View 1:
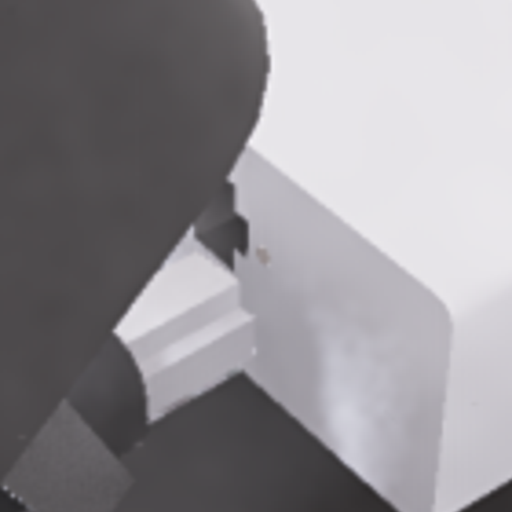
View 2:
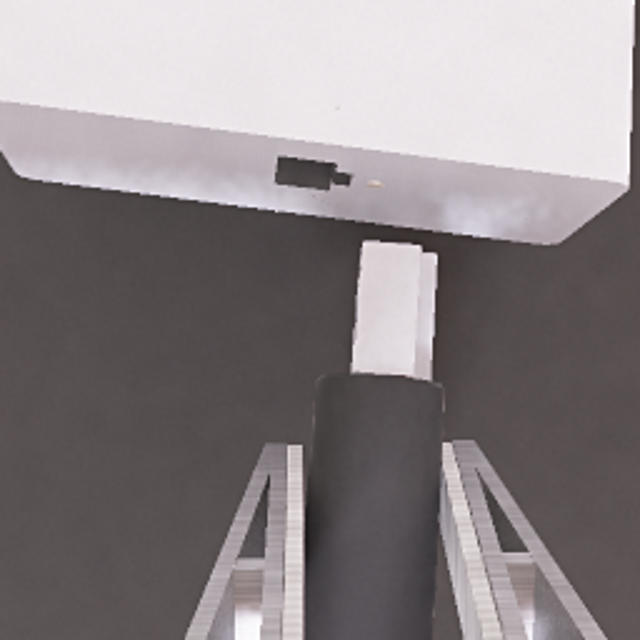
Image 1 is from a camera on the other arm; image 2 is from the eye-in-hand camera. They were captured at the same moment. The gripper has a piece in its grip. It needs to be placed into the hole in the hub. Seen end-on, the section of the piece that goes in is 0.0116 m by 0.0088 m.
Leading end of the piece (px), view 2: [388, 253]
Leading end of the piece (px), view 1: [221, 310]
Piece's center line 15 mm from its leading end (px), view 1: [105, 373]
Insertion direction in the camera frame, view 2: [0.11, -0.95, 0.30]
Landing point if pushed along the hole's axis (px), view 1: [280, 279]
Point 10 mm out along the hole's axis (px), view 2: [294, 256]
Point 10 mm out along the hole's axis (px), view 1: [139, 249]
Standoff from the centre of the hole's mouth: 7.9 mm
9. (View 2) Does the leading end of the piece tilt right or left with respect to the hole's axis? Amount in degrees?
Left, 1.6°
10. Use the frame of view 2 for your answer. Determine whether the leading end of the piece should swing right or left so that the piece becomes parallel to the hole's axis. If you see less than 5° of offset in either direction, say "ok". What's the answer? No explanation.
ok
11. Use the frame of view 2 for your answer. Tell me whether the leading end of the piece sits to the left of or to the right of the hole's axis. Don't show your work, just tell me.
Right
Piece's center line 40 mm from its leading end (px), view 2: [364, 617]
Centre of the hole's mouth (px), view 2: [304, 174]
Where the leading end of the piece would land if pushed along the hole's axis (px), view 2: [395, 189]
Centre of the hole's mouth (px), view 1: [214, 212]
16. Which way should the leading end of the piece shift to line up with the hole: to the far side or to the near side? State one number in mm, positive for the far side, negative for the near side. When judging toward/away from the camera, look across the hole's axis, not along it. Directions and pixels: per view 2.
-2.3
